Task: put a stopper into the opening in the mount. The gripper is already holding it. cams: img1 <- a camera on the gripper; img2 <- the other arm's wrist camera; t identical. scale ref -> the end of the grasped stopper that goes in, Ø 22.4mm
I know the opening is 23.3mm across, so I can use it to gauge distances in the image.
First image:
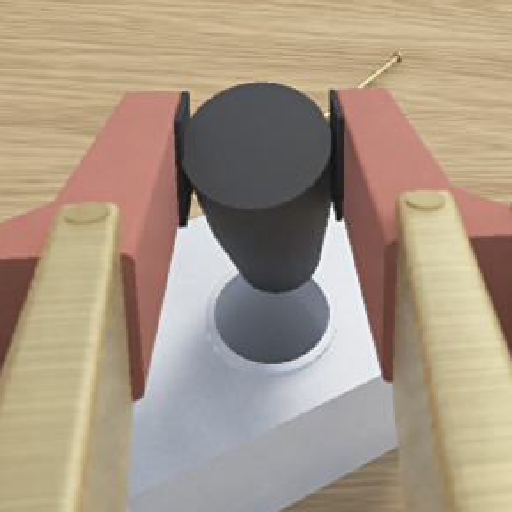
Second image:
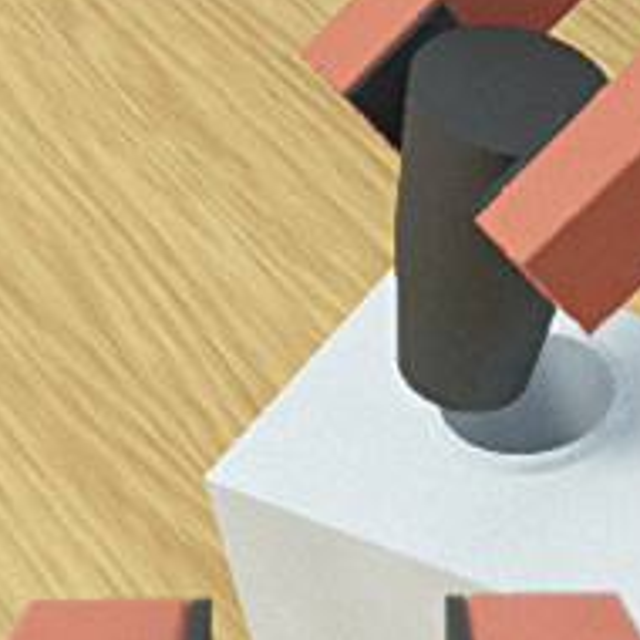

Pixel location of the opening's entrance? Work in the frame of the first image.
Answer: (272, 311)
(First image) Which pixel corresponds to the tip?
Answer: (278, 253)
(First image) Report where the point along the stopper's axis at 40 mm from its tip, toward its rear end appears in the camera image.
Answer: (258, 153)
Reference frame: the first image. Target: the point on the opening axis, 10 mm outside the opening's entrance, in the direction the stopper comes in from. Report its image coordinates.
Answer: (275, 284)
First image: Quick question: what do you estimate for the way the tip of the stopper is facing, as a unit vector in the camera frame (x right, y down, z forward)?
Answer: [-0.04, 0.56, 0.83]
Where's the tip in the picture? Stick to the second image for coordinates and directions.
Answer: (463, 365)
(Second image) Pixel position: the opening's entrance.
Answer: (526, 391)
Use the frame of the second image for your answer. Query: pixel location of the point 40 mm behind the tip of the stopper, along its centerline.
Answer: (509, 114)
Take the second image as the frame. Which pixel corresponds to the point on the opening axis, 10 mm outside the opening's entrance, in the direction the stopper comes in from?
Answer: (518, 335)
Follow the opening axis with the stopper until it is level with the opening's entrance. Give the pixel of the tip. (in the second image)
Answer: (472, 416)
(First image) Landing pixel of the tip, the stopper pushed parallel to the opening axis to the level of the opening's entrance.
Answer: (275, 278)
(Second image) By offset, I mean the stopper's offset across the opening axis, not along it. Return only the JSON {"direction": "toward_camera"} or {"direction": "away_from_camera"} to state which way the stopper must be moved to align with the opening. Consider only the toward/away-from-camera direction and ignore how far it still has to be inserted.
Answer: {"direction": "away_from_camera"}
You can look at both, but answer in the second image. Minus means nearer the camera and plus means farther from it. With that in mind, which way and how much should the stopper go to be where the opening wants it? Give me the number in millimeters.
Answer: +3.1 mm
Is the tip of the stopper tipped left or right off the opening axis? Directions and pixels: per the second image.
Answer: left
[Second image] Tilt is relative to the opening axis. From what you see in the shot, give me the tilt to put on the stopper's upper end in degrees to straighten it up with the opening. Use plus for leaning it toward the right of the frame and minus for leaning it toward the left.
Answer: -14.1°
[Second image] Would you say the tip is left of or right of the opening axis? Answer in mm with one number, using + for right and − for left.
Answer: -7.4
